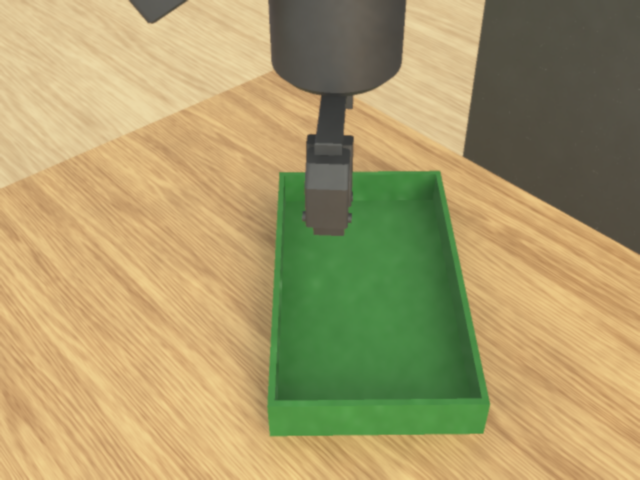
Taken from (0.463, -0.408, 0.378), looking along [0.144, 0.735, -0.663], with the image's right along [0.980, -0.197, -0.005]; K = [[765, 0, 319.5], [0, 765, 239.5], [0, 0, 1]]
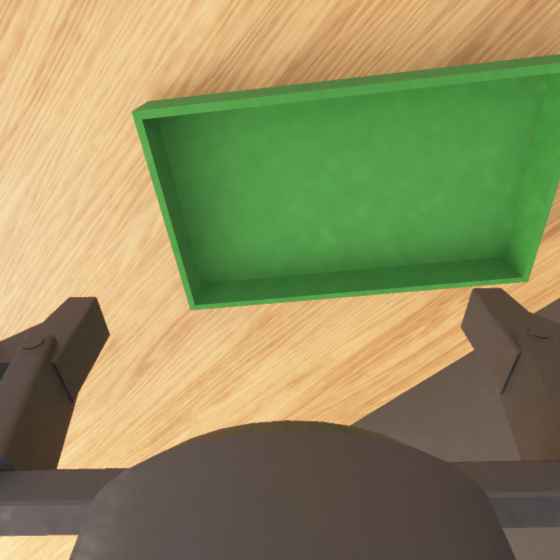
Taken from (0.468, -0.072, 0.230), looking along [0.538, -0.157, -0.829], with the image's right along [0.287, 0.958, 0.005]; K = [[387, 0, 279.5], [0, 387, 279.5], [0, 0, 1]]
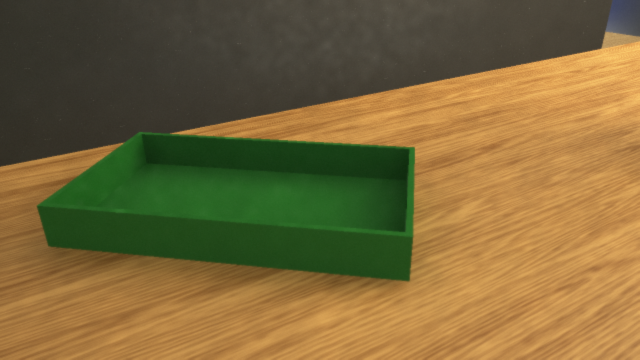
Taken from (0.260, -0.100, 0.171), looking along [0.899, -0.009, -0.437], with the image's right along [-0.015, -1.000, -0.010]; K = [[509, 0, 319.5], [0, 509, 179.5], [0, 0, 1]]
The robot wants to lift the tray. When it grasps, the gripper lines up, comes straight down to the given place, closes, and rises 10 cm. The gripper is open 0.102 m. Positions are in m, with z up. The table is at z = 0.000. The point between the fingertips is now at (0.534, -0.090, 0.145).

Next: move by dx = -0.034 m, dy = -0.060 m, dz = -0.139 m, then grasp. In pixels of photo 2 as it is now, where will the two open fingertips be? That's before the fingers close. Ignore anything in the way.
(68, 137) and (250, 132)

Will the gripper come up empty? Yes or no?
No
